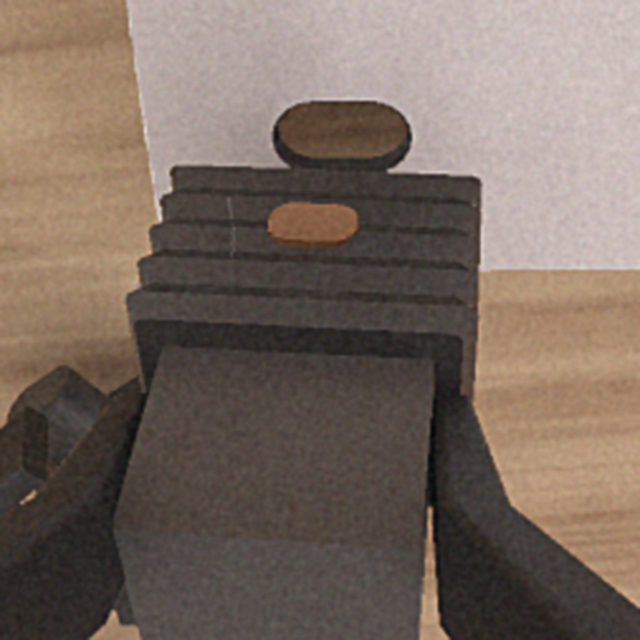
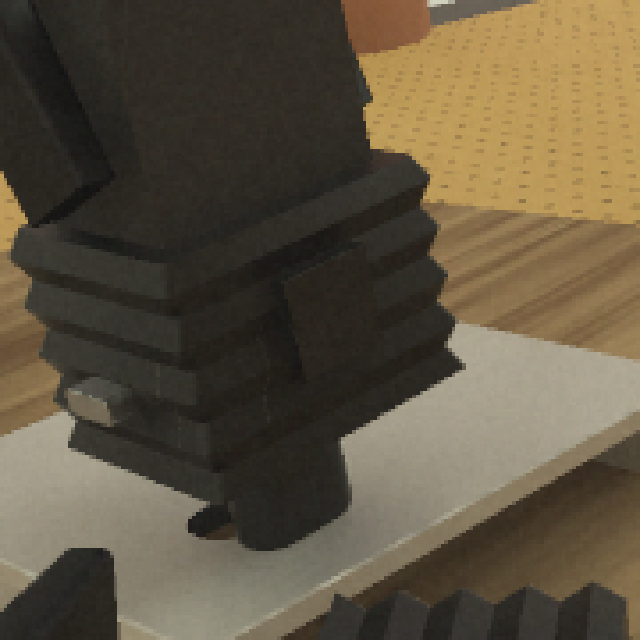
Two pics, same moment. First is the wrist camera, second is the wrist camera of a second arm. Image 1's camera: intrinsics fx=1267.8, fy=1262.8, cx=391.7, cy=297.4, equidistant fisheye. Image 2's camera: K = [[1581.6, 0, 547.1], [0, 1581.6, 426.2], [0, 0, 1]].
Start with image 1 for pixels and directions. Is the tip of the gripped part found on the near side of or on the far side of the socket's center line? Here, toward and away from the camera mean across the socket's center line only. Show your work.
Image 1: tip at [340, 194], socket at [341, 138]
Image 2: tip at [296, 520], socket at [256, 507]
Let g be the gap along the axis, d the offset away from image 1's camera, and s the offset to the right in image 1
s ≈ 0.3 mm
In image 1 it looks 7.8 mm out along the axis: 0.55 g + 0.83 d = 7.8
In image 2 it looks -2.5 mm out along the axis: 0.91 g - 0.36 d + 0.21 s = -2.5
Solving: g = 0.7 mm, d = 8.9 mm
Answer: far side
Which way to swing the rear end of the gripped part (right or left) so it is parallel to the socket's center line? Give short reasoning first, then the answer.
Tip at [340, 194]
50 mm back along its center line: [294, 463]
If it were straight, that would be at [326, 463]
The difference has a component of 32.1 px left
At about 9.15 px/mm, that's 32.1 / 9.15 = 3.5 mm
Its rear end leans asin(3.5 / 50) = 4° that way, so its tip points right
Answer: right
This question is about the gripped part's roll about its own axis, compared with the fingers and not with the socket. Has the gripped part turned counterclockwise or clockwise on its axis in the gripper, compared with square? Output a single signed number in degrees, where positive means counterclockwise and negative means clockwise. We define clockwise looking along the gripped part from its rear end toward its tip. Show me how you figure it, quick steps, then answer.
Across its tip, its midline runs from [286, 192] to [395, 196]
Square in the fingers, that would run from [286, 192] to [395, 196]
So it's rolled about 0°
Answer: 0
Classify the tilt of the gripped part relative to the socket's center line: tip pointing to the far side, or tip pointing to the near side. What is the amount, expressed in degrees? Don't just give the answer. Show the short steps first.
If it were straight, the gripped part would be seen about 36° from end-on
It's seen about 37° from end-on
Its rear end leans 37 - 36 = 1° to the far side, so its tip points to the near side
Answer: near side, 1°
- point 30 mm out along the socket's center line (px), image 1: [333, 279]
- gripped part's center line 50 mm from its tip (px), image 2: [202, 134]
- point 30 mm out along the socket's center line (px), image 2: [214, 287]
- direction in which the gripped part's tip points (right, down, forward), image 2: [0.14, 0.88, 0.45]
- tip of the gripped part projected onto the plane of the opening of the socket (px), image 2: [297, 525]
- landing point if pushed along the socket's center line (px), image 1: [340, 191]
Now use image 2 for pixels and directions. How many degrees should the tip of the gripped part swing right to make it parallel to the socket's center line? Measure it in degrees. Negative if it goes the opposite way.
-3
